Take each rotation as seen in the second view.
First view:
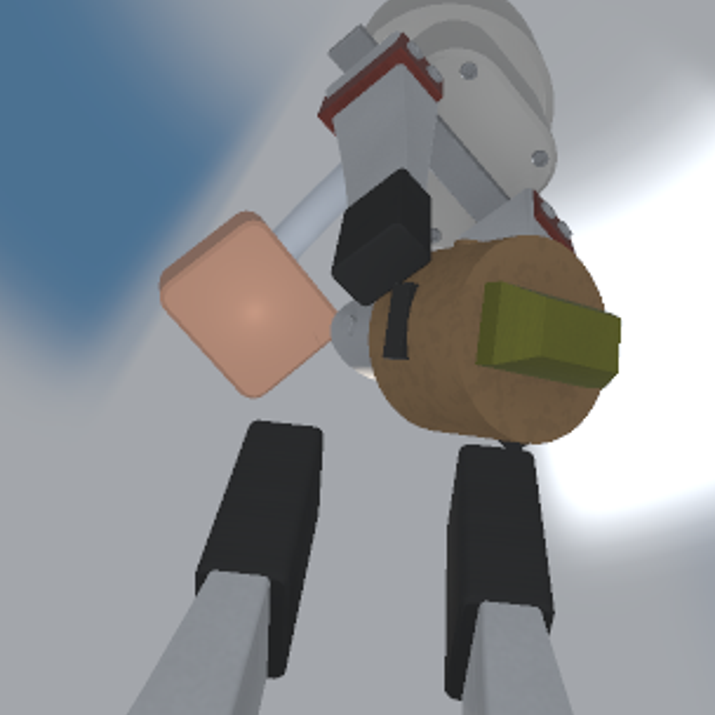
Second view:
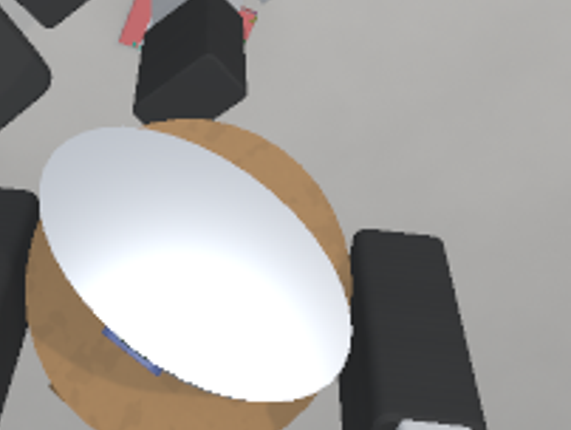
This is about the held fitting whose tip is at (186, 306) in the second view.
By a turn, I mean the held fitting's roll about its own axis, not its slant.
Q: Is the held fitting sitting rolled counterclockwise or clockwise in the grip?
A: Clockwise
